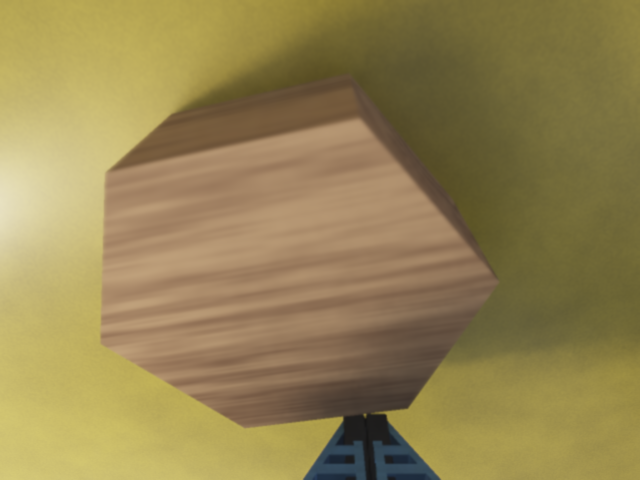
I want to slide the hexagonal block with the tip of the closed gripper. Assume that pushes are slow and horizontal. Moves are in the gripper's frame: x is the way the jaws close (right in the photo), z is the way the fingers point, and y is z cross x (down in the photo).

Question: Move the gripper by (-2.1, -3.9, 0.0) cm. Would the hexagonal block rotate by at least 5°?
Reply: Yes.
